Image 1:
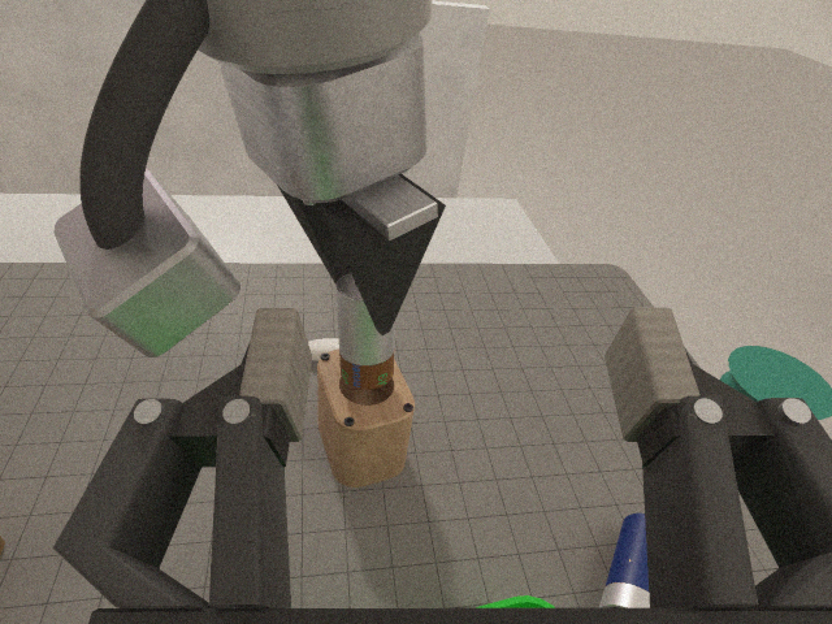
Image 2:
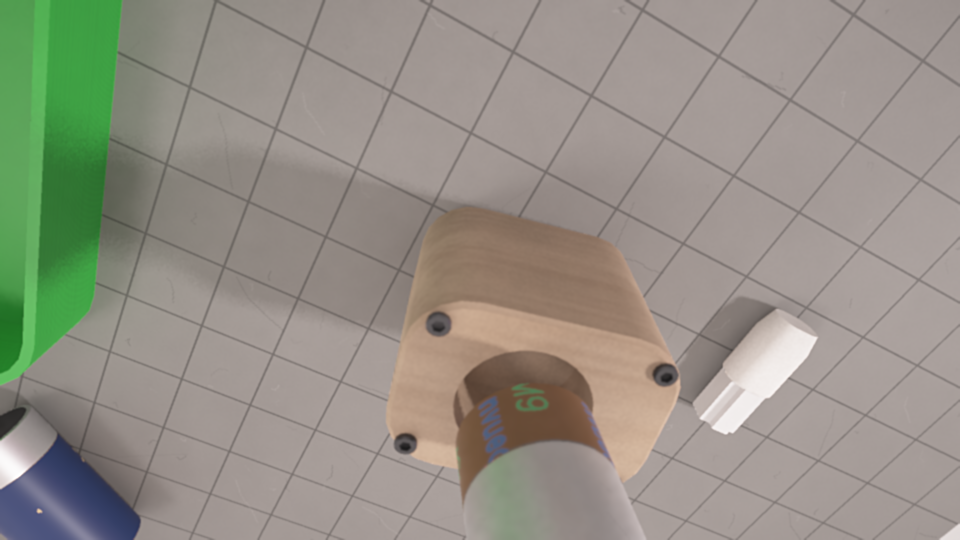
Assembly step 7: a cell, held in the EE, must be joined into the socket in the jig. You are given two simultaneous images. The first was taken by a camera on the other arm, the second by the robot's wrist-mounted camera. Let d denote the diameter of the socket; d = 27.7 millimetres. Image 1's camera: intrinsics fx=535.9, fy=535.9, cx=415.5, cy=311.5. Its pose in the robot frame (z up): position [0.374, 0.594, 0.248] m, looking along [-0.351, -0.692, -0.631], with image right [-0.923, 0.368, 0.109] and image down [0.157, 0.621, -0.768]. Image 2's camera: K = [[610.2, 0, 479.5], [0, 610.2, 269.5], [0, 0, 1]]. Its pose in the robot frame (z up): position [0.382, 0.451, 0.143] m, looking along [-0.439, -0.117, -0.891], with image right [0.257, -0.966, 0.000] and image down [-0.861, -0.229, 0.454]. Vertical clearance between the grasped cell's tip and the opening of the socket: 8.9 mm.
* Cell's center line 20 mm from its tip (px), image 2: (550, 528)
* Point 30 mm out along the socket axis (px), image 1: (370, 340)
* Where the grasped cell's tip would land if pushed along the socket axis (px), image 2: (522, 407)
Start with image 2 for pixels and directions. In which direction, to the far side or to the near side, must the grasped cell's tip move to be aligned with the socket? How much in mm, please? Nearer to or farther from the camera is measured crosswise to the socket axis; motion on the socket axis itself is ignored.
0 mm
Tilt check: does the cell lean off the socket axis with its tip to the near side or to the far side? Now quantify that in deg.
Near side, 0.8°
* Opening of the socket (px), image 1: (366, 384)
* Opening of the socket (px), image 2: (523, 408)
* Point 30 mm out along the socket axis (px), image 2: (535, 537)
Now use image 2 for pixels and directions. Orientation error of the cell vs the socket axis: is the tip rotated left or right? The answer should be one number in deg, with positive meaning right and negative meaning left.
-7.0
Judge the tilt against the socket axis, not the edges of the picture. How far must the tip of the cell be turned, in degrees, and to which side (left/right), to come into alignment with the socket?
7.0 degrees, right
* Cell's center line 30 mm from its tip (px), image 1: (366, 321)
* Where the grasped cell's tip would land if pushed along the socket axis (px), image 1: (366, 384)
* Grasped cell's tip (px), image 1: (367, 372)
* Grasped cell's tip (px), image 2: (525, 438)
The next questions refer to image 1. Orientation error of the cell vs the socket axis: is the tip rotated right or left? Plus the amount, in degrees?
Right, 4.1°
